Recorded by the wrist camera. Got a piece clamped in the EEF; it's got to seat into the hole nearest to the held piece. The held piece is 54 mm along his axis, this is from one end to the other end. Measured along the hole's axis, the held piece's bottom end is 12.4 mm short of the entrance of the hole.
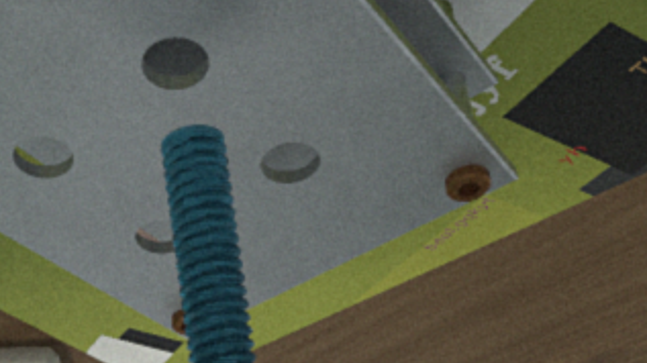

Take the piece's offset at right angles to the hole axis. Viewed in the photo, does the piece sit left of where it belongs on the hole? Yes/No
No
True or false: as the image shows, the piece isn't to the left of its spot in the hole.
True
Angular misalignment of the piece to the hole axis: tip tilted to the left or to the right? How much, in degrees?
left, 5°
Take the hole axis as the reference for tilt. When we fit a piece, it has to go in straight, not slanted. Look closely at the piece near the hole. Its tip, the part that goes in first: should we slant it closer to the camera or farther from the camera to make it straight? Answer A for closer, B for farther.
B
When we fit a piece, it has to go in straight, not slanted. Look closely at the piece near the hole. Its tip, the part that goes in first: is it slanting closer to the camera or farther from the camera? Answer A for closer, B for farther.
A
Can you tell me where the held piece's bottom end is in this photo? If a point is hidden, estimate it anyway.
(192,139)
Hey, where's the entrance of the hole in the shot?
(175,64)
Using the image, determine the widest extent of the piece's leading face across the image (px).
64 px
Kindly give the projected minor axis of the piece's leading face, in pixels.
31 px
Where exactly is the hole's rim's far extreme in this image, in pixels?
(176,90)
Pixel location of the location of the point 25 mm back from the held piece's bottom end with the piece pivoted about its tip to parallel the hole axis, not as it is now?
(199,318)
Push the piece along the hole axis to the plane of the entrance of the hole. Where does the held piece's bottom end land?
(188,62)
